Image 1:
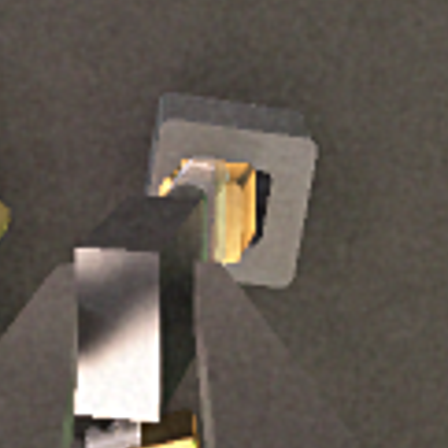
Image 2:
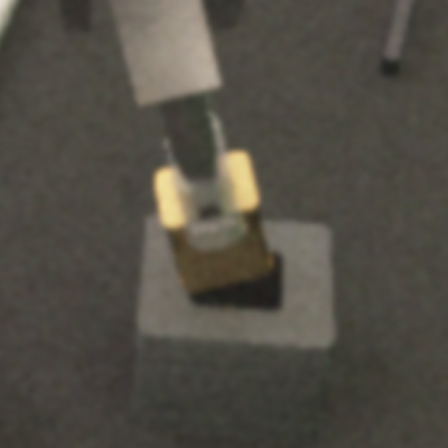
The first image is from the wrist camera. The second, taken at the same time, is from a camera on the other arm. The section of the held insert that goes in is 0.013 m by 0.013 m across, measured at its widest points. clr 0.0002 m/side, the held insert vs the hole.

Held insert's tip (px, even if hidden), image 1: (217, 198)
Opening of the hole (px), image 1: (227, 204)
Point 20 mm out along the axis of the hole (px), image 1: (236, 247)
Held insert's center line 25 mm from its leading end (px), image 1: (182, 246)
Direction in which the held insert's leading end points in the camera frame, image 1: [0.14, -0.14, 0.98]
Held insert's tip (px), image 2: (223, 257)
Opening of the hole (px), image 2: (236, 277)
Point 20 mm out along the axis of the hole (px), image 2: (249, 164)
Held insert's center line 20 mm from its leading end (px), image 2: (194, 145)
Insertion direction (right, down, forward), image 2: [-0.02, 0.77, 0.64]
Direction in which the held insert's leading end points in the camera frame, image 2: [0.25, 0.75, 0.61]
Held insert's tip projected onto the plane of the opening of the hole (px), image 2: (221, 269)
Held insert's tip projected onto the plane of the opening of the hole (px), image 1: (217, 193)
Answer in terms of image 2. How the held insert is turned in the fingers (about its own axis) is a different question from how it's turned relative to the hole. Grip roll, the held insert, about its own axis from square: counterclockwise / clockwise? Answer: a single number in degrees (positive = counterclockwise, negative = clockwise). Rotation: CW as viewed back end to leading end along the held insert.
0
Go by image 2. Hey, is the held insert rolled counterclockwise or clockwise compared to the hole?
Counterclockwise
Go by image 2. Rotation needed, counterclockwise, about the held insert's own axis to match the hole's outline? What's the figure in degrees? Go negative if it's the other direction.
-9
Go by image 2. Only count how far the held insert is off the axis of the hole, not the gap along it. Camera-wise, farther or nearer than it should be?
Farther
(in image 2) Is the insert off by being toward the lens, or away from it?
Away from the lens, 1.5 mm.
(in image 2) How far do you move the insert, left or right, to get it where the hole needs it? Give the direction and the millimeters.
2.2 mm right
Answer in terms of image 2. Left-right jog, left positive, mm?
-2.2 mm
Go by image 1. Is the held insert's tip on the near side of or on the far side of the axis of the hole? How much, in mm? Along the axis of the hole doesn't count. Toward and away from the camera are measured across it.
Near side, 2.3 mm
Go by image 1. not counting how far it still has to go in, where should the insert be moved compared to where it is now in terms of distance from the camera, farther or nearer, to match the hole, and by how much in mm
farther, 2.3 mm
